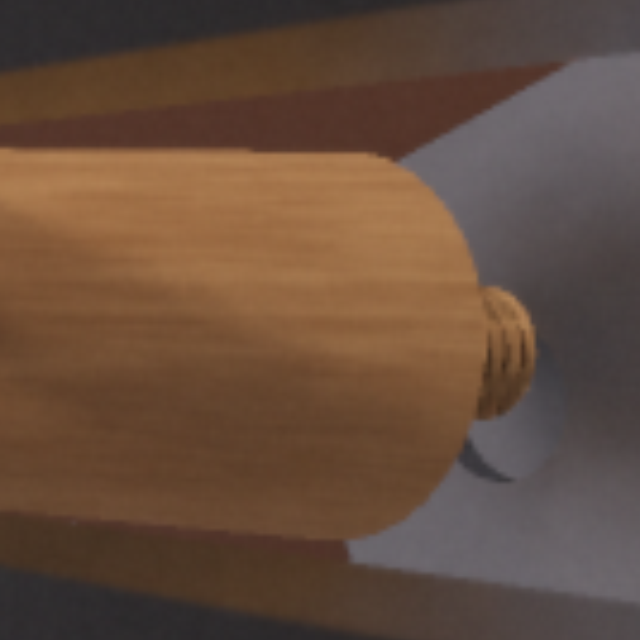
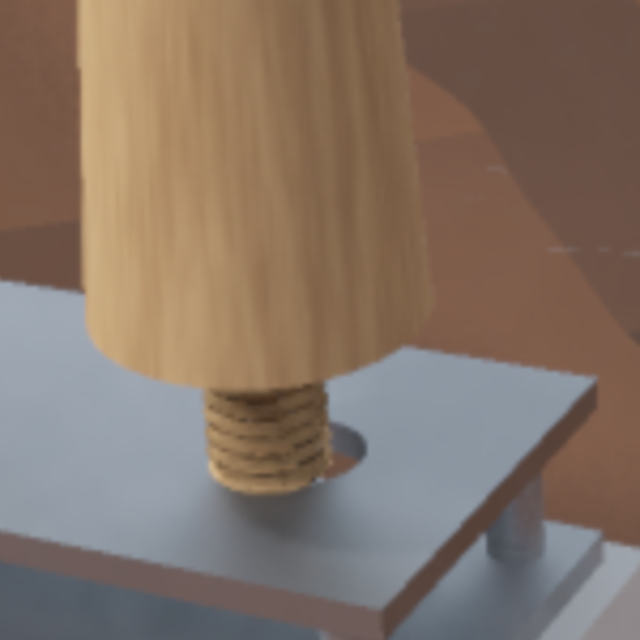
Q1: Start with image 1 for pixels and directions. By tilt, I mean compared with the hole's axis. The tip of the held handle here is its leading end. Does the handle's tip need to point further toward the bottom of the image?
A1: No

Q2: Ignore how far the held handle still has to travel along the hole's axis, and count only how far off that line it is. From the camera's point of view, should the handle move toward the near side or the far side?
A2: Toward the near side.

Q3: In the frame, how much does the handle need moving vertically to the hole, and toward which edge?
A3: 3 mm, toward the bottom edge

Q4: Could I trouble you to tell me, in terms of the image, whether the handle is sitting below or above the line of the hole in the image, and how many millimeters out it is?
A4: Above, 3 mm

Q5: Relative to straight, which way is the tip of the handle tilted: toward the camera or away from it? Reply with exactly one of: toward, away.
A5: toward
